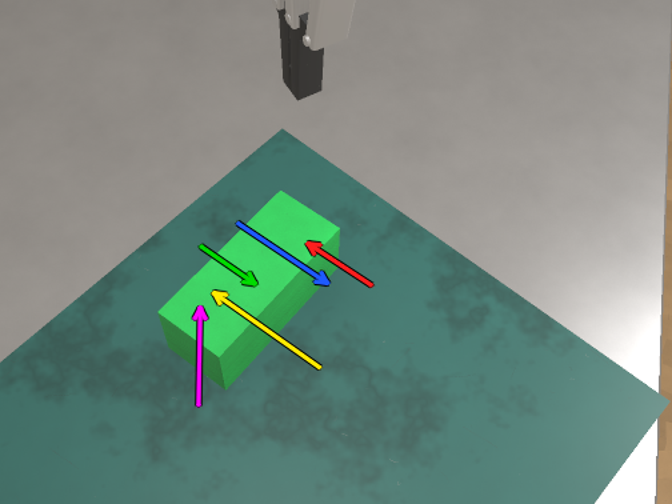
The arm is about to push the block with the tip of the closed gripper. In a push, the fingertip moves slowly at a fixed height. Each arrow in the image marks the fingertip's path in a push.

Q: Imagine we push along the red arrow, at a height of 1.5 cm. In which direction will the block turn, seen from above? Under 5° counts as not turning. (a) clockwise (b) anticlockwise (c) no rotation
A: b
